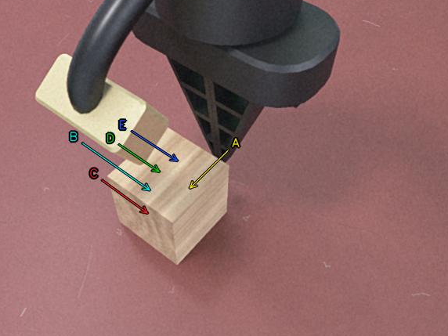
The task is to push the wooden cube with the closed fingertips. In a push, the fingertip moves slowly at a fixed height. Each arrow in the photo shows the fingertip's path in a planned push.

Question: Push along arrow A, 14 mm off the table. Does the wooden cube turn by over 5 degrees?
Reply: No
